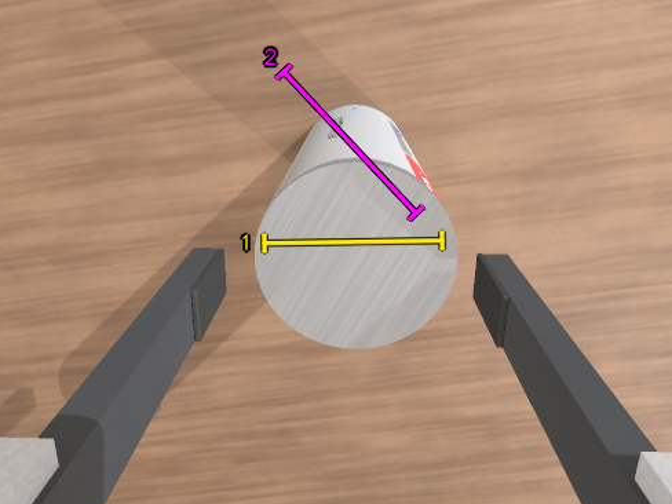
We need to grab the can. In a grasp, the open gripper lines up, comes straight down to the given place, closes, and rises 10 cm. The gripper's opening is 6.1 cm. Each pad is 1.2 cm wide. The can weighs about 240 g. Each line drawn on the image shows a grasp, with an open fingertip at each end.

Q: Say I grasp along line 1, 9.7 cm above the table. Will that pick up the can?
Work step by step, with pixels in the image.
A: Open fingertips: (264, 243) and (442, 240)
Way in: clear.
The fingers overlap it by 3.7 cm from their tips.
Width at the pads: 5.1 cm
Once gripped, the pads press on it about 10° from head-on.
Weight: about 240 g
Center of mass: (355, 188), 1.0 cm horizontally from the middle of where it's gripped
The pads can hold that.
Answer: Yes.
